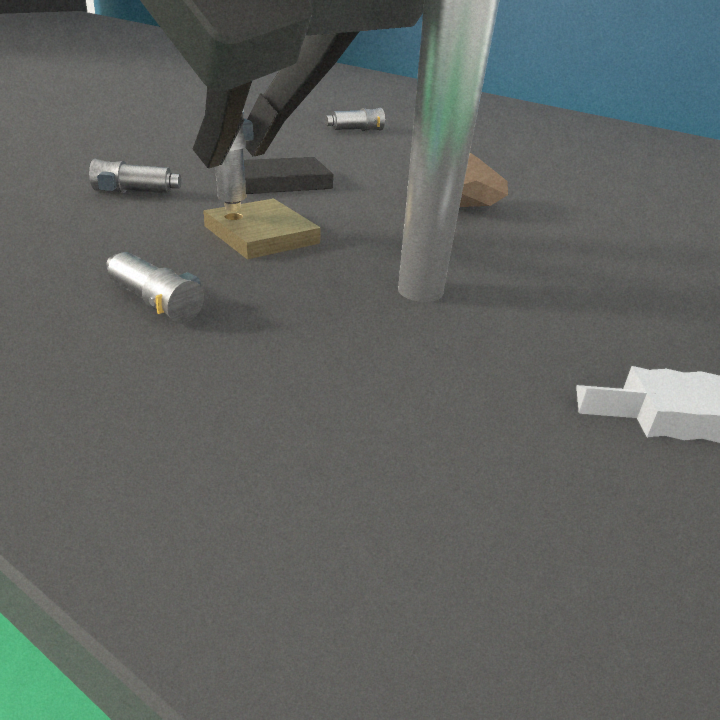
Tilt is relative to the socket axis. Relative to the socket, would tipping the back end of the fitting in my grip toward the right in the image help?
Yes
